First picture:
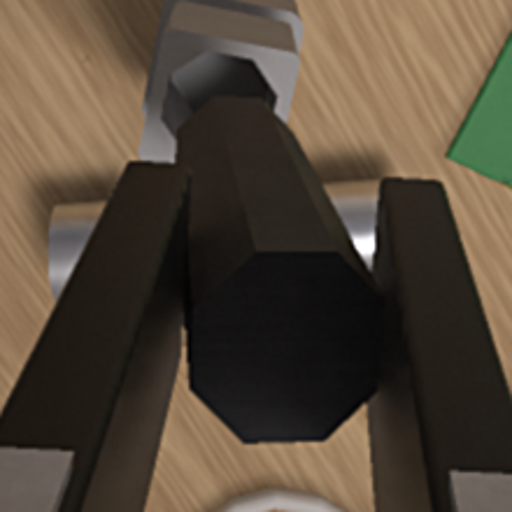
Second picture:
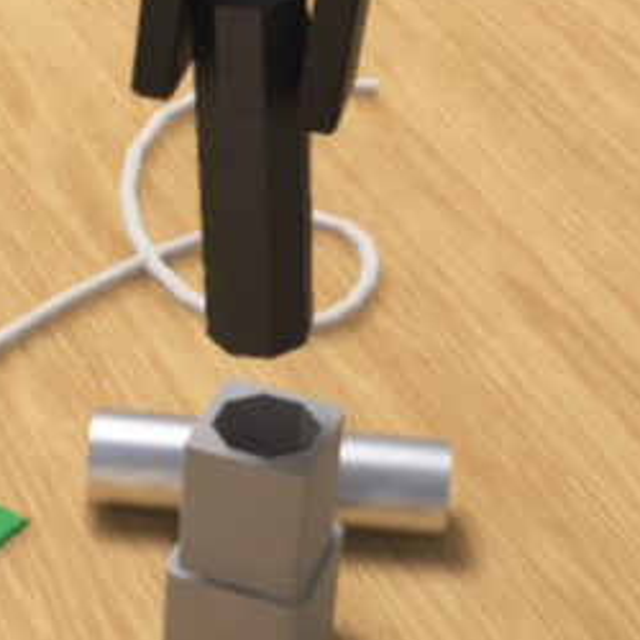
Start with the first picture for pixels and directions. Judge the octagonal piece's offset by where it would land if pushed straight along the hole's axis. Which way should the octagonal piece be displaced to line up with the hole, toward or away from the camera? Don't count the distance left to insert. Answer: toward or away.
toward
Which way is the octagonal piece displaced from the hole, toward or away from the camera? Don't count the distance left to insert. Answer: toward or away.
away
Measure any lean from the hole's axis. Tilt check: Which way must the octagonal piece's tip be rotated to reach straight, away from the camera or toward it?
The tip must be rotated 3° toward the camera.
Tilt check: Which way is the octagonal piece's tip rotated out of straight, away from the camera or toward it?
The tip is rotated 3° away from the camera.
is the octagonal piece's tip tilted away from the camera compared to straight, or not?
yes
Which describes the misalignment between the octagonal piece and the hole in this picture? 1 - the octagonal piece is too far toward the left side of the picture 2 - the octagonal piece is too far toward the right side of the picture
2
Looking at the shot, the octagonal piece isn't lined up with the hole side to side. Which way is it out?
Right
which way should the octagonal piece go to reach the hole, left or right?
left
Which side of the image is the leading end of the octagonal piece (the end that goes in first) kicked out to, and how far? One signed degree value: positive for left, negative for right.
5°
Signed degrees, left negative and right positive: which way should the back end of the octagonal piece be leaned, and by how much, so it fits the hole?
-5°
